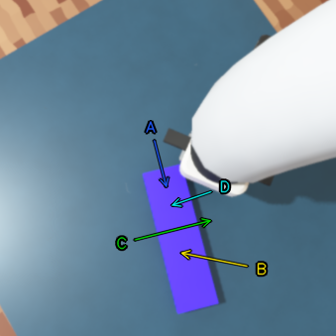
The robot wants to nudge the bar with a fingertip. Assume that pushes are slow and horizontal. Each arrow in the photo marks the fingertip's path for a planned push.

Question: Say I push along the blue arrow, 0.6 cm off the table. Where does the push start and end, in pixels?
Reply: From (154, 140) to (166, 186)

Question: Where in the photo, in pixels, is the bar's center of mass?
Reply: (179, 236)

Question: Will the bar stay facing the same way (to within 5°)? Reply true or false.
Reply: true
